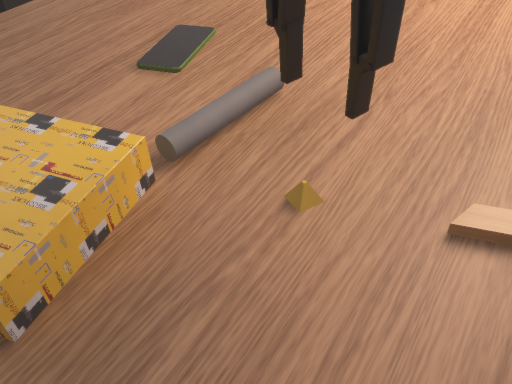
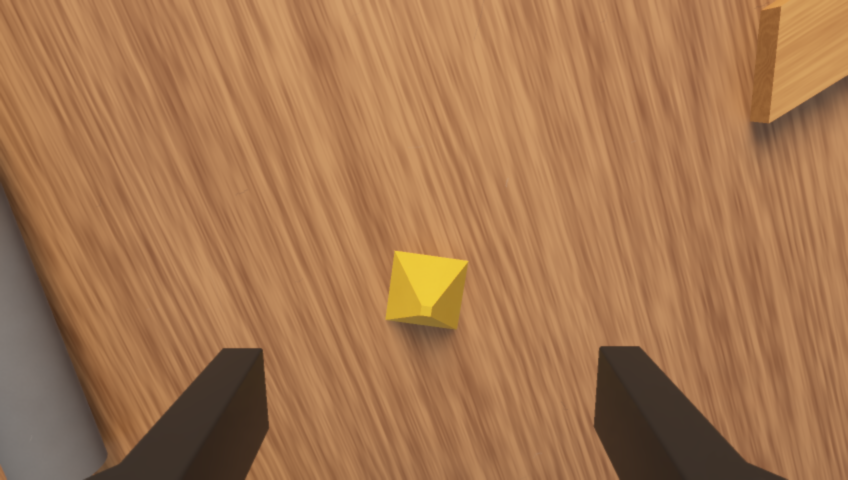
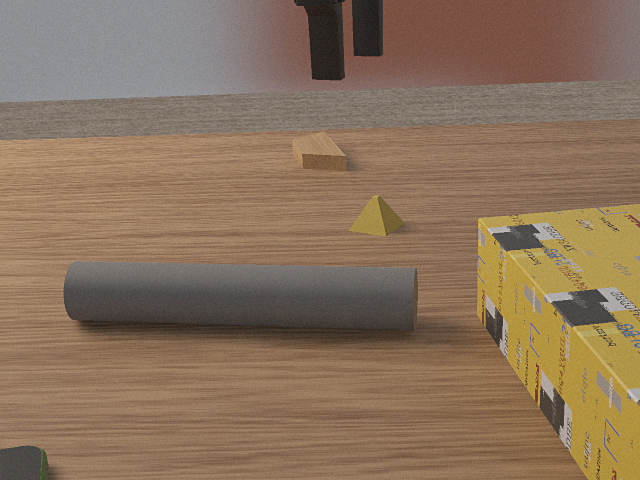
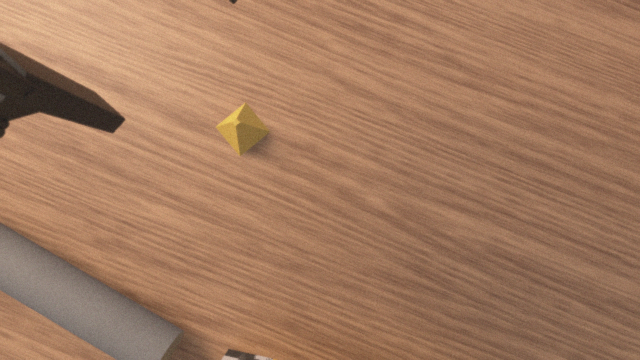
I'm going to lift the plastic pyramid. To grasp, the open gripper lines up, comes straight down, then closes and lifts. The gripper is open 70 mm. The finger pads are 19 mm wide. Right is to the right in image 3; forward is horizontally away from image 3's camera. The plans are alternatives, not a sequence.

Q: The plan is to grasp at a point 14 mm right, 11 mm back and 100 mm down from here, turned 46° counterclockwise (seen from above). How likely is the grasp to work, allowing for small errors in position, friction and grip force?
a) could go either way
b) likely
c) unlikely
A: c

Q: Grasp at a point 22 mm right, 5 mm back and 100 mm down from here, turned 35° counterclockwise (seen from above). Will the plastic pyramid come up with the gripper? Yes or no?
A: No
